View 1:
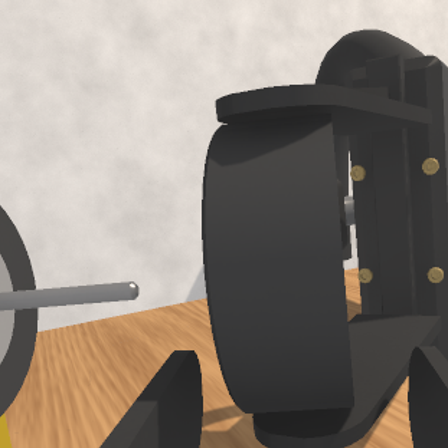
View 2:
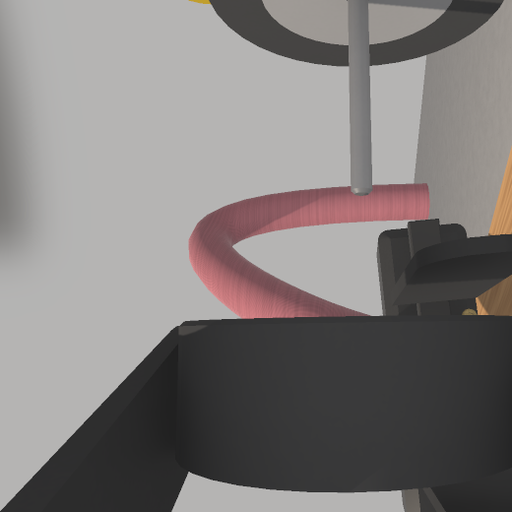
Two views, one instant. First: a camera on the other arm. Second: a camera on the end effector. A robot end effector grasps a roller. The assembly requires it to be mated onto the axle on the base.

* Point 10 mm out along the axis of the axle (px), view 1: [182, 286]
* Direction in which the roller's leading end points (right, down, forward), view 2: [-0.02, -0.99, 0.15]
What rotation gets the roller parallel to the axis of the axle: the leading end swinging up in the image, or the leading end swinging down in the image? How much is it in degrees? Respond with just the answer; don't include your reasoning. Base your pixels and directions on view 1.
Down, 0.2°
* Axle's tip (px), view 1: [136, 290]
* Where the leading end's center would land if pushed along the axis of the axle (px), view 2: [346, 195]
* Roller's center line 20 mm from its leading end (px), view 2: [350, 436]
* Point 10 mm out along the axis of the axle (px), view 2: [362, 248]
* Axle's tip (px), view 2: [361, 194]
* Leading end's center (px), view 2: [348, 319]
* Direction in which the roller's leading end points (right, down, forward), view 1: [-0.99, 0.08, 0.08]
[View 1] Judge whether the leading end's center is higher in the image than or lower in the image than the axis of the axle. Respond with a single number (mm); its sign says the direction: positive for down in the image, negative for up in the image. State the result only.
-2.6
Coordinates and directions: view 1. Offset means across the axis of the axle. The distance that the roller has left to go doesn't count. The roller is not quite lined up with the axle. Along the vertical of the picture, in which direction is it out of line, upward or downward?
Upward
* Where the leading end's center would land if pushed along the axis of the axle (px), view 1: [132, 278]
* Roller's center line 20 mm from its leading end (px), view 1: [336, 261]
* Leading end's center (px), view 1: [239, 269]
